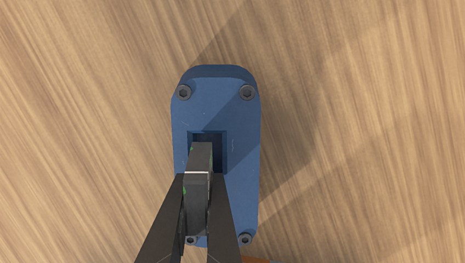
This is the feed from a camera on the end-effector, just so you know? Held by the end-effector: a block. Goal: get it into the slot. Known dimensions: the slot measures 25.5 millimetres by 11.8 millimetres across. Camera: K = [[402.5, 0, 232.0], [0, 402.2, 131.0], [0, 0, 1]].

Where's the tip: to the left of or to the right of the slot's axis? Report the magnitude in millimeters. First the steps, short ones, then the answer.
Tip at [202, 165], slot at [207, 164]
Gap along the axis ≈ 1.6 mm
Pushed straight in, it lands at [203, 163]
Its miss has a component of 4.5 px to the left
Scale that way ≈ 2.46 px/mm
Offset = 4.5 / 2.46 = 1.8 mm
Answer: Left, 1.8 mm

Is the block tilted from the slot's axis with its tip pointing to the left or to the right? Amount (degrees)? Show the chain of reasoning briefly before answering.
Tip at [202, 165]
30 mm back along its center line: [196, 206]
If it were straight, that would be at [196, 206]
The difference has a component of 0.3 px to the left
At about 3.0 px/mm, that's 0.3 / 3.0 = 0.1 mm
Its rear end leans asin(0.1 / 30) = 0° that way
Answer: 0 deg

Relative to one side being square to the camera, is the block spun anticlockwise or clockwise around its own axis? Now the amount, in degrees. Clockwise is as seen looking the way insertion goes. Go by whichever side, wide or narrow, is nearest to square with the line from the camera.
Anticlockwise, 10 deg
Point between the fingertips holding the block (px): [200, 182]
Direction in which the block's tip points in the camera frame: [0.00, -0.37, 0.93]
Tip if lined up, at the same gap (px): [207, 165]
